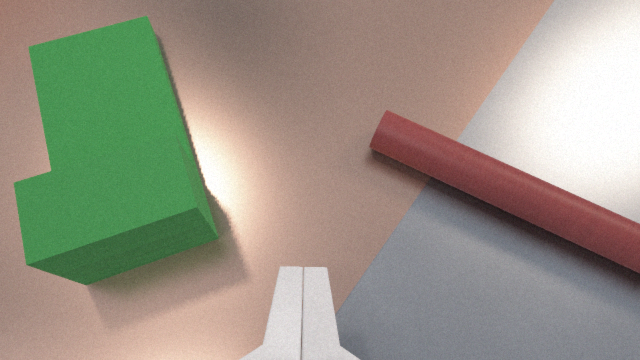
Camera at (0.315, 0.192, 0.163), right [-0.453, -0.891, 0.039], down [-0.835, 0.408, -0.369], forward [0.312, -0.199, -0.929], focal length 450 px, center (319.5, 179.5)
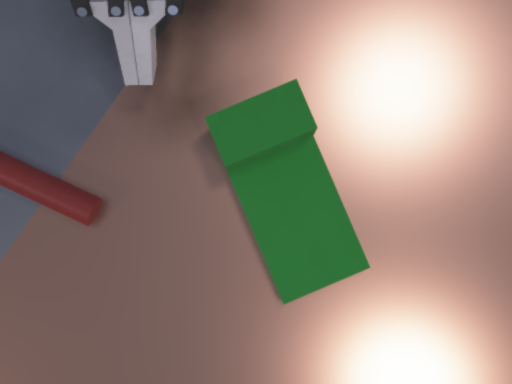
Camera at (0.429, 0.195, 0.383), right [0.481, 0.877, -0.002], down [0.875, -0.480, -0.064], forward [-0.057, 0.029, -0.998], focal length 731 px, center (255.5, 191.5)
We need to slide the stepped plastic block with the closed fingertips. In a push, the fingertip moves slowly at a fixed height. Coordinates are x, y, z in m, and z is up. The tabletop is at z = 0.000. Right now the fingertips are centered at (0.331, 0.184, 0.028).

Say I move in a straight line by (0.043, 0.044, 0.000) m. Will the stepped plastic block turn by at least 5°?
Yes.

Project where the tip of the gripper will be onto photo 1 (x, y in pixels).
(110, 230)

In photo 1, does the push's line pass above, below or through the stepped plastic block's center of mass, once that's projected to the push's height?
Below it
